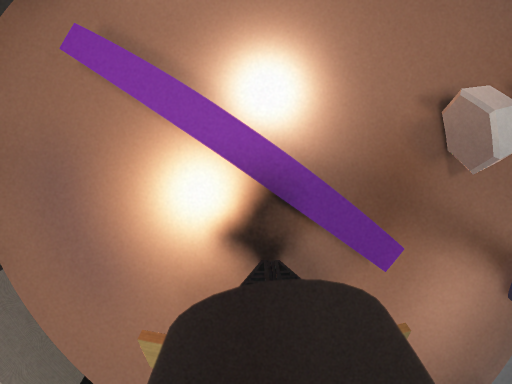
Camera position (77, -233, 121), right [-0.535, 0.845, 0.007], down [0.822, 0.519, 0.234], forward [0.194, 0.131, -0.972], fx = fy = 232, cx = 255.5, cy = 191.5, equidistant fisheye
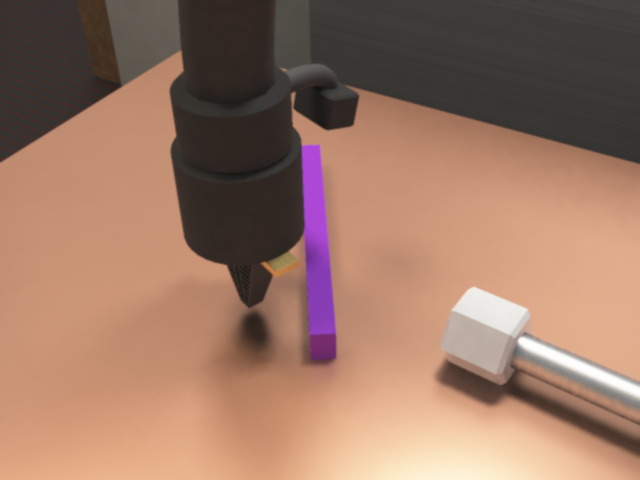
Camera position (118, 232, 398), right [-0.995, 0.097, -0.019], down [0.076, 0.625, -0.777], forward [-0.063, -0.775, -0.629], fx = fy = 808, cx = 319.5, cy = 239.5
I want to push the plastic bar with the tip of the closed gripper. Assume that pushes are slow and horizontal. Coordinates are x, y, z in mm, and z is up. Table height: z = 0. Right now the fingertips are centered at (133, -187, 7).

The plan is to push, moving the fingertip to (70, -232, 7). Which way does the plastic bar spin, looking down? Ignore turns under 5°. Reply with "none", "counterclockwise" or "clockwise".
counterclockwise

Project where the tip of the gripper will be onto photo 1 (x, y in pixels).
(264, 125)

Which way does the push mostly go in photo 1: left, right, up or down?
up

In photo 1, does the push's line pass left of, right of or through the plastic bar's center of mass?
Right of it

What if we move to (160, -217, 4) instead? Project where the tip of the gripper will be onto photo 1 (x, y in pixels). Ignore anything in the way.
(202, 273)

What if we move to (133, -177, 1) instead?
(282, 270)
